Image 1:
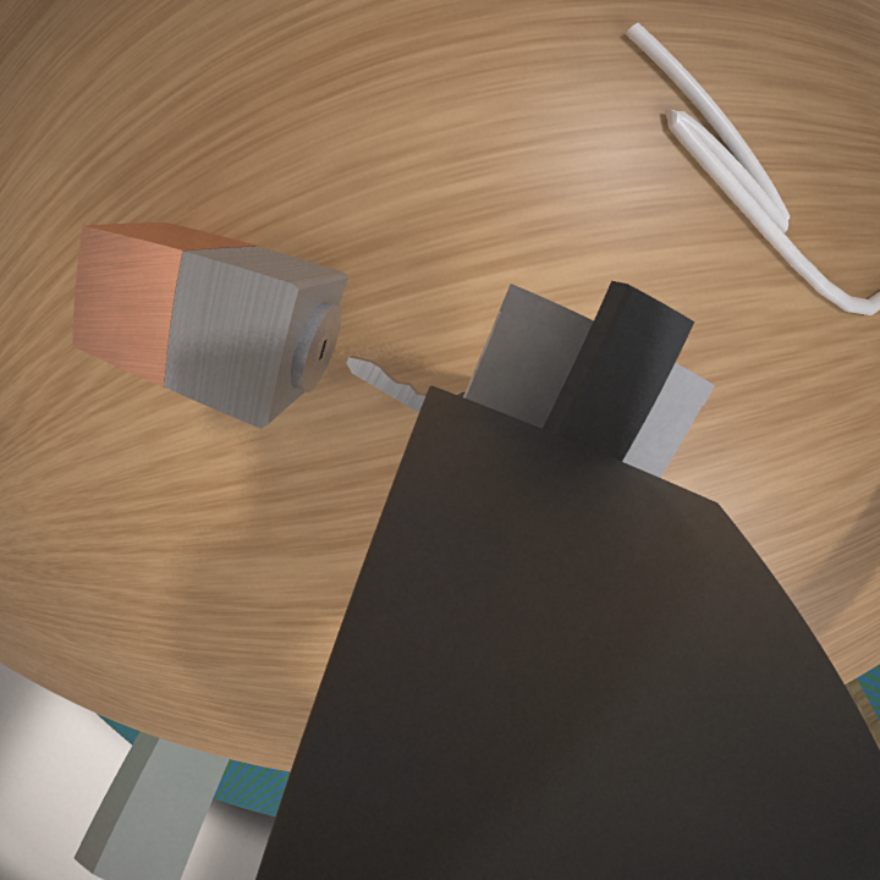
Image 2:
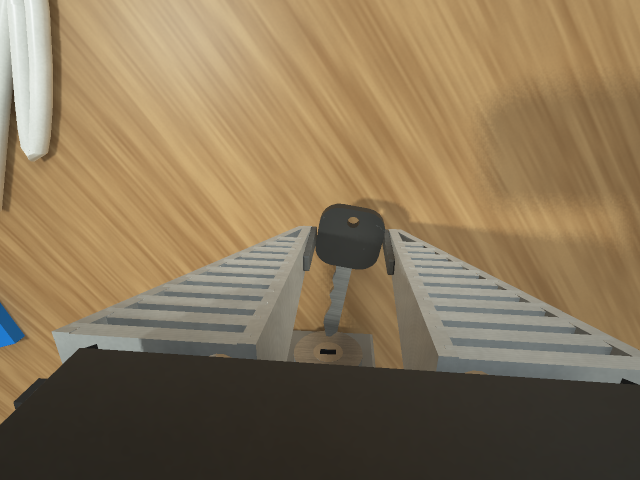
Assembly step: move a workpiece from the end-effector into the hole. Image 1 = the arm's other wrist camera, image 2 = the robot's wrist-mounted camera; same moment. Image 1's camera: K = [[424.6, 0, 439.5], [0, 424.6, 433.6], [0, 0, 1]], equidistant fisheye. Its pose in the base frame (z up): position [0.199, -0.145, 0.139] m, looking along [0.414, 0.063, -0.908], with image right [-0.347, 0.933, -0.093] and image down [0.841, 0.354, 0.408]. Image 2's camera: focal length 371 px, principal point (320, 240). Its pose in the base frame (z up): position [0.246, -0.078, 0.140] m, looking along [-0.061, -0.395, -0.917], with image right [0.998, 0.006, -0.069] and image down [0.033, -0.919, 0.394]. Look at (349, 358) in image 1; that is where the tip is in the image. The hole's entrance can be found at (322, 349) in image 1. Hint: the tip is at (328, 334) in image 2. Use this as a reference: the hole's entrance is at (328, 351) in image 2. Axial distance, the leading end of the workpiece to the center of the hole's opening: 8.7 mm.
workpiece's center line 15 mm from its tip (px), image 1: (391, 383)
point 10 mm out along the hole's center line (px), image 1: (352, 360)
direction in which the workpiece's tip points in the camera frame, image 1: [-0.86, -0.51, -0.05]
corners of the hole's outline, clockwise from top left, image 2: (320, 349), (336, 349), (335, 354), (319, 353)
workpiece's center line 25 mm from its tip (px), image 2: (339, 282)
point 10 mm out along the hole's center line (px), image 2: (328, 331)
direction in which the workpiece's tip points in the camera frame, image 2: [-0.15, 0.87, 0.47]
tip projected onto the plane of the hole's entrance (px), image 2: (328, 351)
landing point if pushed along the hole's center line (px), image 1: (323, 349)

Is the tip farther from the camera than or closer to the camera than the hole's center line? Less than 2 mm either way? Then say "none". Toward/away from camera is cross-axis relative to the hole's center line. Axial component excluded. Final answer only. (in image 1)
none

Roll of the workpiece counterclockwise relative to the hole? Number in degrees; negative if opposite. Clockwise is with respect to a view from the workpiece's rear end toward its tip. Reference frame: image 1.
-1

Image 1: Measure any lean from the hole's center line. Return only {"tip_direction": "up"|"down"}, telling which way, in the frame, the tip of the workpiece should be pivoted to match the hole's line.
{"tip_direction": "down"}

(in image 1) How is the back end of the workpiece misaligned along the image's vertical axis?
Tilted down
